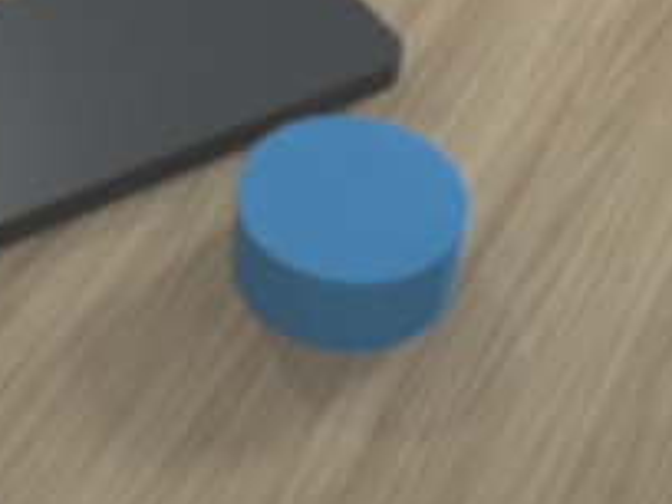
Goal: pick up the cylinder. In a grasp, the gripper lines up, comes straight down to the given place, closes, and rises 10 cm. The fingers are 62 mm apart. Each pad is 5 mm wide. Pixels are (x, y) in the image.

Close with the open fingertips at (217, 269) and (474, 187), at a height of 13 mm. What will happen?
It's held firmly, and lifts cleanly.
